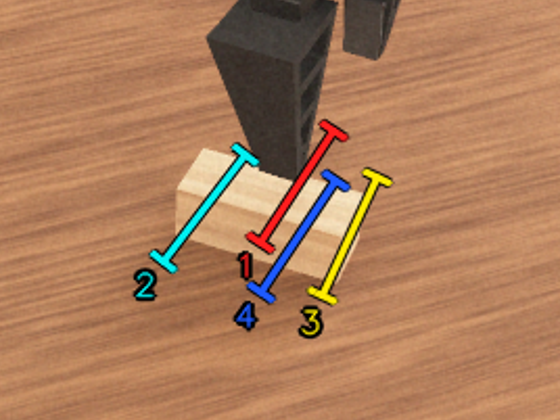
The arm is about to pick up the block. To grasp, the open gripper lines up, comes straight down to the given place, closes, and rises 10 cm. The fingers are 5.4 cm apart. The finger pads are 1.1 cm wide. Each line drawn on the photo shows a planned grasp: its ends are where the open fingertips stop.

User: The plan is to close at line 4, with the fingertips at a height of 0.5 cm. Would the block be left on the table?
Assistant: No
